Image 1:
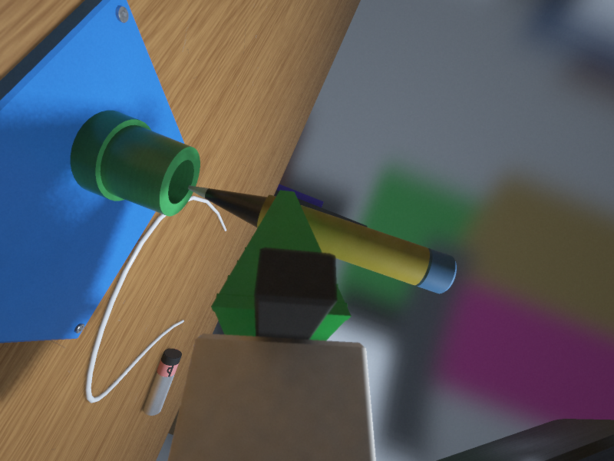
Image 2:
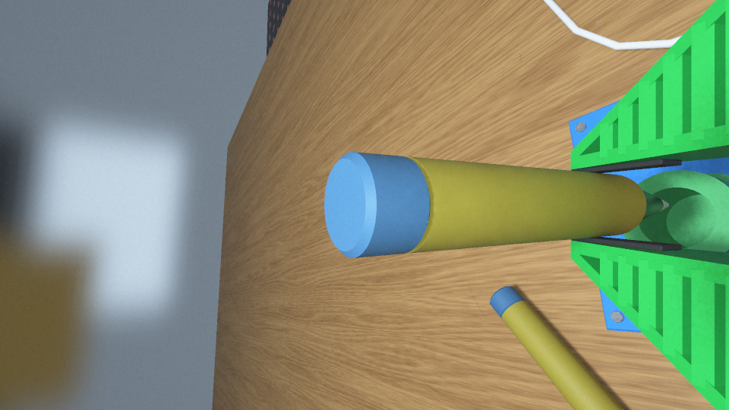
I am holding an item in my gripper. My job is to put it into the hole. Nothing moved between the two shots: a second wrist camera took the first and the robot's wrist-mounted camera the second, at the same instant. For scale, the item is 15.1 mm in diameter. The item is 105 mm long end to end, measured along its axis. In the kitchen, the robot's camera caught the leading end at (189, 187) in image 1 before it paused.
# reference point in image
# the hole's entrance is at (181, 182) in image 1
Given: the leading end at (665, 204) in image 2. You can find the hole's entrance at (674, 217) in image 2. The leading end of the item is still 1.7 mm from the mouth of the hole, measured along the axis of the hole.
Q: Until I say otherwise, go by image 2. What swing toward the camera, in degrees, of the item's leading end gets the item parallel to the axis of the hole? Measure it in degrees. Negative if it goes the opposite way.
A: 1
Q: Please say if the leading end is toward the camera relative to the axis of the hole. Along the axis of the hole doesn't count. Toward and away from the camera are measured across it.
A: no
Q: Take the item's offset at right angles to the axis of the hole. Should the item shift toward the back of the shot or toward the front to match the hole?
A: Toward the front
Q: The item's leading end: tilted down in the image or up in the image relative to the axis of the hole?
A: up
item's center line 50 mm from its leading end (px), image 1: (308, 228)
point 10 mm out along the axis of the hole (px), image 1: (206, 192)
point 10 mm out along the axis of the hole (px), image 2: (658, 215)
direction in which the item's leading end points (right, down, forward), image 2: [0.87, 0.00, 0.50]
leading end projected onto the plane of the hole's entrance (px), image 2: (668, 205)
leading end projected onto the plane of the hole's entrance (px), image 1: (185, 185)
